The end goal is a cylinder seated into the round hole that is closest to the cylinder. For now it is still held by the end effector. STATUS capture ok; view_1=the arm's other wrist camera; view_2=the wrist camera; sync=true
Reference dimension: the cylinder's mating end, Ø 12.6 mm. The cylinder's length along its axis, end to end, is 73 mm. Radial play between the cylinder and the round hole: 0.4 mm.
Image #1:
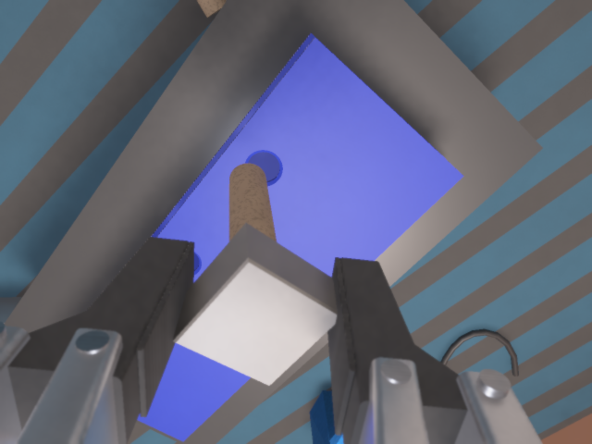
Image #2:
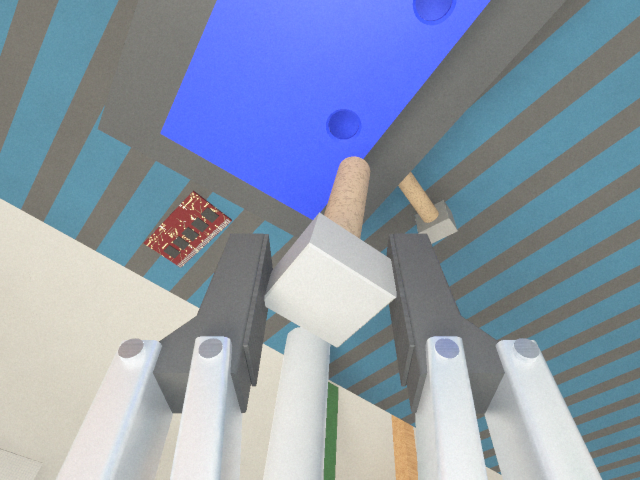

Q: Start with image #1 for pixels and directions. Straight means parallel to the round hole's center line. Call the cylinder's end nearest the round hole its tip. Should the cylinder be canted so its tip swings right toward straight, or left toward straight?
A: Right

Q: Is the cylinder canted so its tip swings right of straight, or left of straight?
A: Left

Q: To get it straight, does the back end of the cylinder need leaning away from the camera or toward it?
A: Toward the camera

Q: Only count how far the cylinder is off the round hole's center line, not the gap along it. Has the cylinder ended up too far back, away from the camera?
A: No

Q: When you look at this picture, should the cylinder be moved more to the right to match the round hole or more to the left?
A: right
